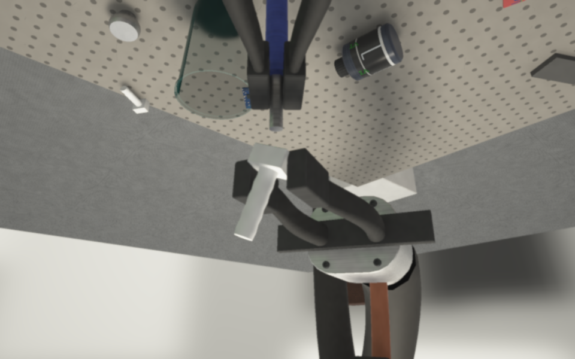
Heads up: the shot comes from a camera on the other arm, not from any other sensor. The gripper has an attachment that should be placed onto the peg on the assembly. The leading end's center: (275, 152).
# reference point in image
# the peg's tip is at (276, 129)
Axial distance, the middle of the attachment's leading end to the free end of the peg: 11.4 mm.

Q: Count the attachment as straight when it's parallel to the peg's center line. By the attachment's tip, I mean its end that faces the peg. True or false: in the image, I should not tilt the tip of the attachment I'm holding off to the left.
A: False
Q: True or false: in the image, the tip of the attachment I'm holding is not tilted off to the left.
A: True
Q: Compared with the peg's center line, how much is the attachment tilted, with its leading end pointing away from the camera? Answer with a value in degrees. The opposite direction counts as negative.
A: -6
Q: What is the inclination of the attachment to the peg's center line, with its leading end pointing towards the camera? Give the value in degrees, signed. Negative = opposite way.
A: 6
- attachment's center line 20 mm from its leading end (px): (259, 195)
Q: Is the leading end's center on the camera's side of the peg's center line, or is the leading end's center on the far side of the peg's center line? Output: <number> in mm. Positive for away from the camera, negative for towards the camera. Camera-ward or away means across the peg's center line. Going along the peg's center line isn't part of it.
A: 0
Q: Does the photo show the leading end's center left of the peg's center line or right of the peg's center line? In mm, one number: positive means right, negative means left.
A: 0
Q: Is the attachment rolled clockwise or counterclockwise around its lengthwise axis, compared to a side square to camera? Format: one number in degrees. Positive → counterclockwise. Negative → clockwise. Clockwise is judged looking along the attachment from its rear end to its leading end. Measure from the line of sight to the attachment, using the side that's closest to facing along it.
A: 27
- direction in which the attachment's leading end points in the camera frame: [0.34, -0.90, 0.26]
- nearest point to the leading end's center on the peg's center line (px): (275, 152)
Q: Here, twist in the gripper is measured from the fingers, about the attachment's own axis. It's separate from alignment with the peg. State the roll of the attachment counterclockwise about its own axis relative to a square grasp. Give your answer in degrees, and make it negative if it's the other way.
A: -10
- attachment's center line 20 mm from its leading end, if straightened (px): (275, 197)
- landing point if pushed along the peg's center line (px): (276, 129)
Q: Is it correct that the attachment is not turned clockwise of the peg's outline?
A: Yes
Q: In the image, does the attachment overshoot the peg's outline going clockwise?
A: No.
